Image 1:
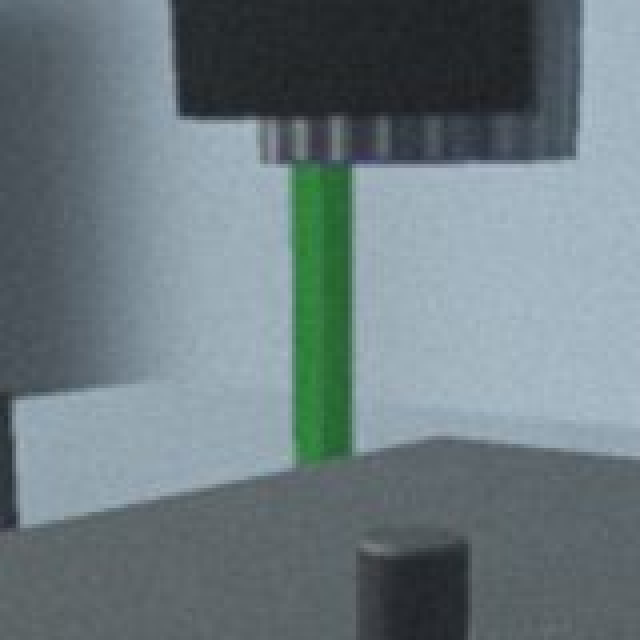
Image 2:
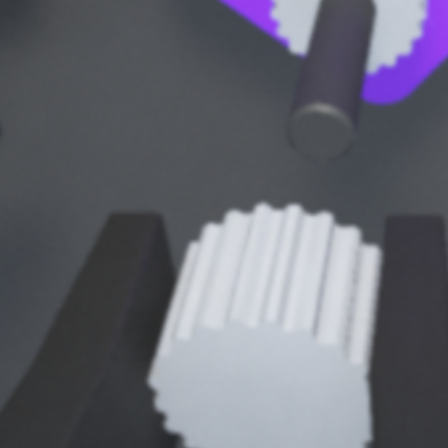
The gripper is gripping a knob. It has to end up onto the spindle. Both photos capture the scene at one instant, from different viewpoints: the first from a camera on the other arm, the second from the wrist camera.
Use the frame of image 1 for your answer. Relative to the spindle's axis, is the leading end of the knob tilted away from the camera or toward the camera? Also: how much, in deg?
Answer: 0°

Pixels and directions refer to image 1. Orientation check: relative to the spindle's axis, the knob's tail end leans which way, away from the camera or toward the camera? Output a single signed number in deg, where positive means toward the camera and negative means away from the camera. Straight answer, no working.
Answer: 0

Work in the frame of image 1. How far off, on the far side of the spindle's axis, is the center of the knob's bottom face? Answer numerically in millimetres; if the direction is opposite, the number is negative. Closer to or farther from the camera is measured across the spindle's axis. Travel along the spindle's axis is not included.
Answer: 0.0
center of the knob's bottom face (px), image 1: [416, 162]
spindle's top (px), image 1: [413, 535]
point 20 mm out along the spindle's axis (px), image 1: [415, 274]
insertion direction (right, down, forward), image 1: [0.00, 0.97, 0.23]
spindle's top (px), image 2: [320, 136]
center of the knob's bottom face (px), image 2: [288, 288]
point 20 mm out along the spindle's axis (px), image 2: [298, 239]
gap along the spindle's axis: 28.1 mm
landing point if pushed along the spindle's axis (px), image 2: [320, 136]
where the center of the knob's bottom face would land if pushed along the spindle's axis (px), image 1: [413, 535]
